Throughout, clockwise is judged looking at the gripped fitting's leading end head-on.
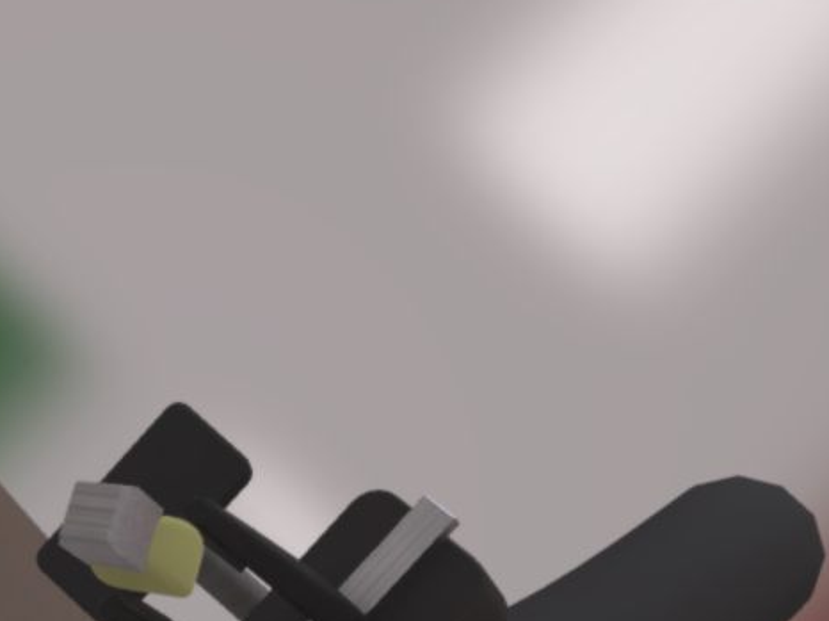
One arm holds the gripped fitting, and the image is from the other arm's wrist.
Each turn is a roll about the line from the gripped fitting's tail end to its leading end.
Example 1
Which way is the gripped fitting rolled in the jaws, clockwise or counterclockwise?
Counterclockwise

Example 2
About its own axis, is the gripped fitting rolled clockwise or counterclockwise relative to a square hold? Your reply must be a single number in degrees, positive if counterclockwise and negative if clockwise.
32
